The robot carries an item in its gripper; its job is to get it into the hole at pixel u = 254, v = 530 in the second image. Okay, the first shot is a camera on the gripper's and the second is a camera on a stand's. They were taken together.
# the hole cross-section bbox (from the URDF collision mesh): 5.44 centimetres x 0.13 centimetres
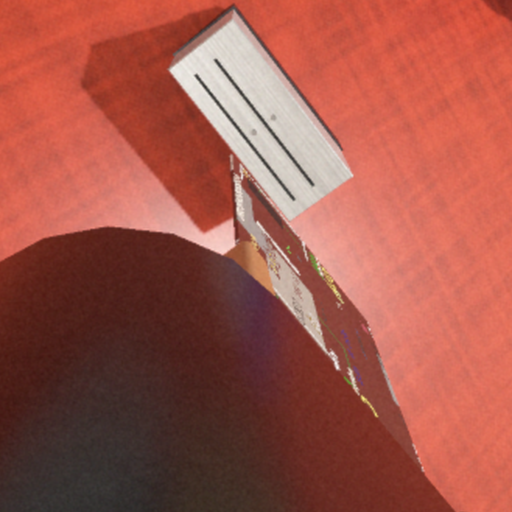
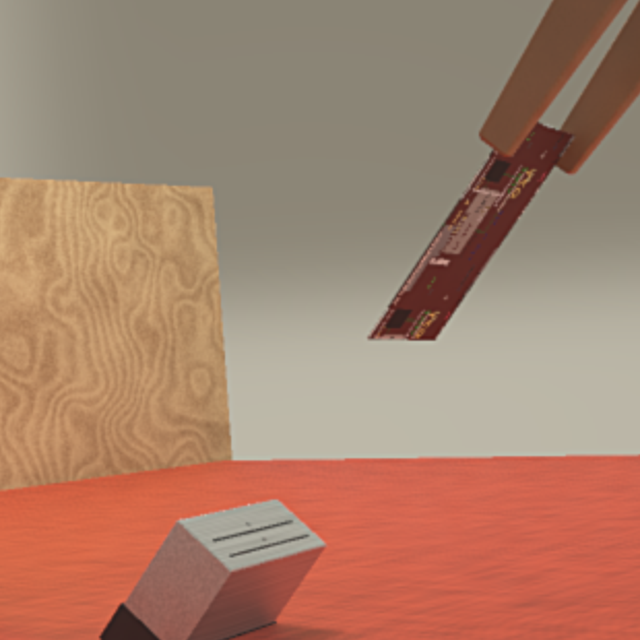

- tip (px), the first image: x=300, y=240
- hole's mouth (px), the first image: x=265, y=123
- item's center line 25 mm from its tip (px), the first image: x=311, y=282
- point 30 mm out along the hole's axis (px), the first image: x=268, y=144
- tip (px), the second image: x=402, y=339
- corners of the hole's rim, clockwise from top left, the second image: x=213, y=539, x=290, y=520, x=292, y=522, x=216, y=541
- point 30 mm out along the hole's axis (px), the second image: x=297, y=465
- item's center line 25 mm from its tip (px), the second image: x=442, y=279
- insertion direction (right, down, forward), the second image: [-0.51, 0.77, 0.38]
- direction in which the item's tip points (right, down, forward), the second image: [-0.53, 0.78, 0.34]
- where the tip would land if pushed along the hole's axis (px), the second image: x=275, y=529
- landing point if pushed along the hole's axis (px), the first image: x=282, y=154

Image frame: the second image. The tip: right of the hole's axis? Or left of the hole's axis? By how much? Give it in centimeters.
0.59 cm right

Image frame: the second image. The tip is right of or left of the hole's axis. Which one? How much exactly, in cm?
0.59 cm right

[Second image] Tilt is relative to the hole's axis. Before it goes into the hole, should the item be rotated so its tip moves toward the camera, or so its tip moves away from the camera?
It should be rotated so its tip moves away from the camera.

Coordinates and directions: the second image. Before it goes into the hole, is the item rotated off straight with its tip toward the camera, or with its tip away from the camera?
It's rotated with its tip toward the camera.

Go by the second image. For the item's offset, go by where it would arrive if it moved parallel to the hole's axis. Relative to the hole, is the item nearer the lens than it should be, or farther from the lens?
Farther

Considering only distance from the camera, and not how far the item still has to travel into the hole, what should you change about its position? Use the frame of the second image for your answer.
Move it closer to the camera
